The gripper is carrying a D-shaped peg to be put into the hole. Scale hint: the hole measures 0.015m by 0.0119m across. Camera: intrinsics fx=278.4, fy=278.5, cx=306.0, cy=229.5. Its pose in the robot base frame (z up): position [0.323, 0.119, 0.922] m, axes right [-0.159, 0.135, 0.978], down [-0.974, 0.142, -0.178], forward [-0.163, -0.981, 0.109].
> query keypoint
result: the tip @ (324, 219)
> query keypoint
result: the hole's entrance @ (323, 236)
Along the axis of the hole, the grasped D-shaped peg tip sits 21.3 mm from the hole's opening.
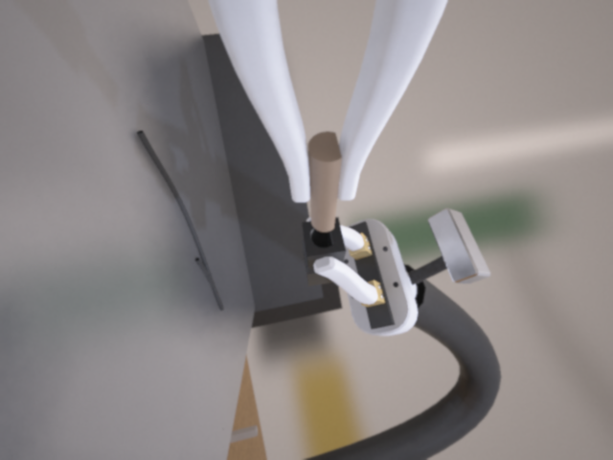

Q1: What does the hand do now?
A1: It's lined up and straight, so slide it straight in.
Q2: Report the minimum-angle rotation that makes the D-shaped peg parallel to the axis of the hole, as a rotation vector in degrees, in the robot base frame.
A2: [0, 0, 0]
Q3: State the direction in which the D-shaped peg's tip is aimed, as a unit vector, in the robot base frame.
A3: [-0.58, -0.81, 0.06]
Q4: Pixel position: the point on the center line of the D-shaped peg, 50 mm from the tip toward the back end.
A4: (327, 158)
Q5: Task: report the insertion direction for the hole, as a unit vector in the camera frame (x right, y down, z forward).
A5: [0.04, 0.44, 0.90]
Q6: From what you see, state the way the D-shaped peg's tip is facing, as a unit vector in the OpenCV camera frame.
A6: [0.04, 0.44, 0.90]
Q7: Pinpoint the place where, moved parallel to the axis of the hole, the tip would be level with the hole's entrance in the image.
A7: (323, 236)
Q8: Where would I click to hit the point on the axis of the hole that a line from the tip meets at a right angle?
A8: (324, 219)
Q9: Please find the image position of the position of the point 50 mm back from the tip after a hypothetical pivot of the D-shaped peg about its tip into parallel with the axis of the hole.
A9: (327, 158)
